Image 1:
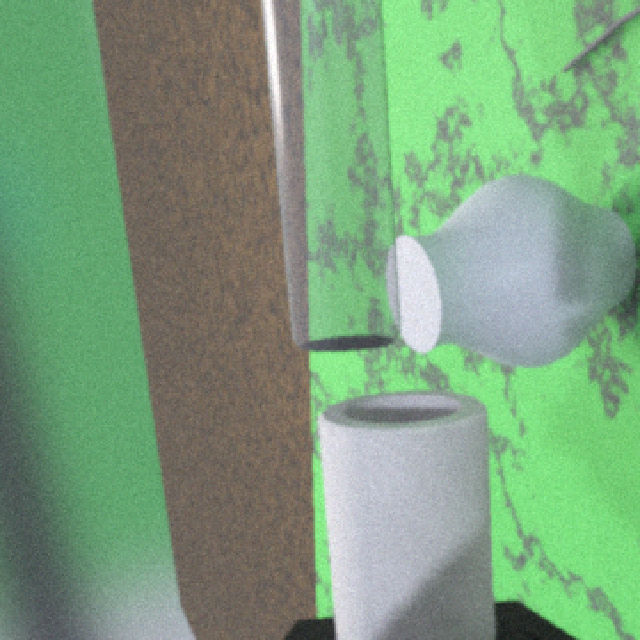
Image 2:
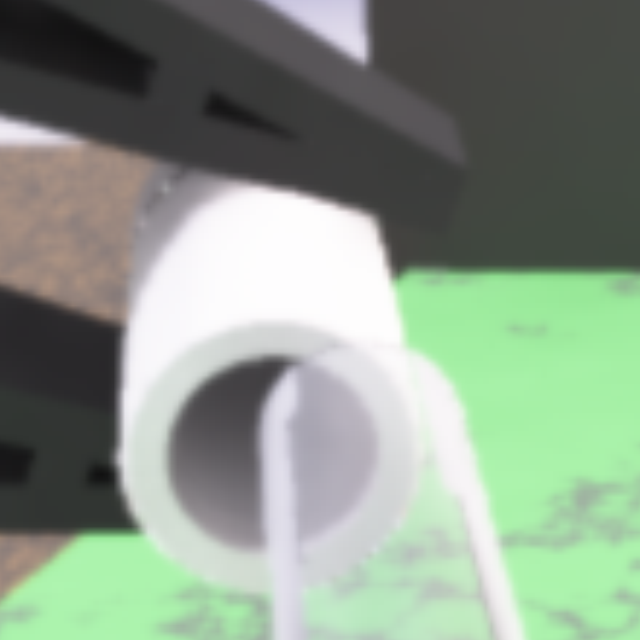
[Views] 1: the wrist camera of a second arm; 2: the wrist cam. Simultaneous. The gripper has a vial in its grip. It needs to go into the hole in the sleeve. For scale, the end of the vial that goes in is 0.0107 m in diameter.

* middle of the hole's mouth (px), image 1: (402, 408)
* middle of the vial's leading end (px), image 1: (347, 343)
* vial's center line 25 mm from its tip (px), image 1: (327, 72)
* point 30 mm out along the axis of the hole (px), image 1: (382, 80)
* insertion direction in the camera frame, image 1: [0.06, 0.96, 0.27]
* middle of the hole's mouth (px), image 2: (273, 457)
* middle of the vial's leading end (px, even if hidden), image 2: (361, 431)
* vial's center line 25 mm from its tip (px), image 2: (394, 621)
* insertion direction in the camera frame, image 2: [-0.11, -0.29, 0.95]
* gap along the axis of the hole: 6.2 mm
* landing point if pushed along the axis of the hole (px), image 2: (355, 393)
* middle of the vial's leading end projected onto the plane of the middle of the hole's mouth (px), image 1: (352, 404)
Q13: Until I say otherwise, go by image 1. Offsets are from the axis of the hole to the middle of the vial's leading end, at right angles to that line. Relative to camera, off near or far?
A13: Far
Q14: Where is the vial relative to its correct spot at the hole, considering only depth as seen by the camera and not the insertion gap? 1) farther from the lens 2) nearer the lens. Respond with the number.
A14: 1
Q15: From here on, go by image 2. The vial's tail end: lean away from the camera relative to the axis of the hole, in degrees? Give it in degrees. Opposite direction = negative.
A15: 0
